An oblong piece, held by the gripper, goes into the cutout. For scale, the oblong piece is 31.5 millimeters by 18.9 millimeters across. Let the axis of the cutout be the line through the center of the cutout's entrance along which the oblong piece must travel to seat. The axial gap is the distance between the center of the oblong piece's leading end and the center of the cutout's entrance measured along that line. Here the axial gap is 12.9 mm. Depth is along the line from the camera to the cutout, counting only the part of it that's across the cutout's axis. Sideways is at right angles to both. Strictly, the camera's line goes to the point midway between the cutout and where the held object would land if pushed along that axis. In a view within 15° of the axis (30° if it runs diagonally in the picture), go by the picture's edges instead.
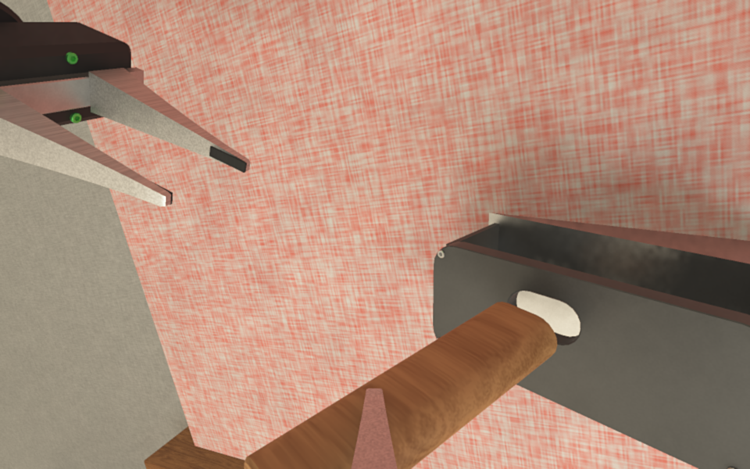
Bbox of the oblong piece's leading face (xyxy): [494, 303, 555, 352]

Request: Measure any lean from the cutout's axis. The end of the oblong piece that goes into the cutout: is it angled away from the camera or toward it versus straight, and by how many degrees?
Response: Toward the camera, 7.8°

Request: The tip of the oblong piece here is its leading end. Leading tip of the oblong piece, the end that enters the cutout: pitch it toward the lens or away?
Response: Away
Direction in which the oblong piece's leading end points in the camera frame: [0.77, -0.31, 0.56]
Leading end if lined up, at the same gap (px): [526, 328]
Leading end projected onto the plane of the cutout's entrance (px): [538, 316]
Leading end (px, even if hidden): [523, 327]
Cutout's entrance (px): [541, 317]

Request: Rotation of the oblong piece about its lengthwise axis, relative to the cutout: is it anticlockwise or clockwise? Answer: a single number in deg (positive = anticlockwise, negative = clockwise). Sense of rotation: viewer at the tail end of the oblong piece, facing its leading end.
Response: -0.2

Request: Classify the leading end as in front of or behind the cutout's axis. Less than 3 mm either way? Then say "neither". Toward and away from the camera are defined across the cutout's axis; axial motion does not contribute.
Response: neither
